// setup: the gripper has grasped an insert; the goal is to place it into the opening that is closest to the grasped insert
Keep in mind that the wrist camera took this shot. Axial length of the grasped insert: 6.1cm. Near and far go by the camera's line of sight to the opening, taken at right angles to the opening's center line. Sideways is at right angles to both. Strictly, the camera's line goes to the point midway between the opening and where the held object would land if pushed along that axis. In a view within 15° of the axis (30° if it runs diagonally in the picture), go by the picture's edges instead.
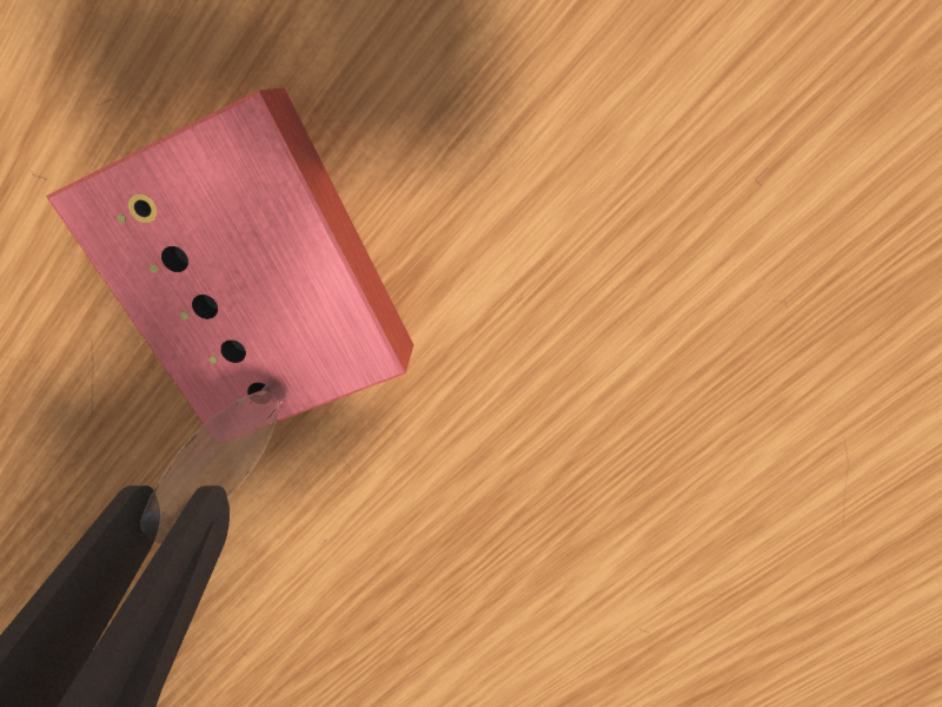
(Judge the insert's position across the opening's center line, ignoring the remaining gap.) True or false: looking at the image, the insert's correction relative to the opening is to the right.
False

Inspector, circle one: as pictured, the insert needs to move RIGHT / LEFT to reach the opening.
Left

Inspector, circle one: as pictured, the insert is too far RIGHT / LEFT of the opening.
Right

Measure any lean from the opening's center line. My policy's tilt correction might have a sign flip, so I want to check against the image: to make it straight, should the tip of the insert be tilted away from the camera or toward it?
The tip should be tilted toward the camera.

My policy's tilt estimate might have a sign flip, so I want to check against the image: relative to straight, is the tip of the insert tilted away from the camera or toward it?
The tip is tilted away from the camera.

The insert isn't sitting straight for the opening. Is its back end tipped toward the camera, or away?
Toward

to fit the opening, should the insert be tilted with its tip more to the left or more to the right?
left

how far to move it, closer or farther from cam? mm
farther, 3.5 mm
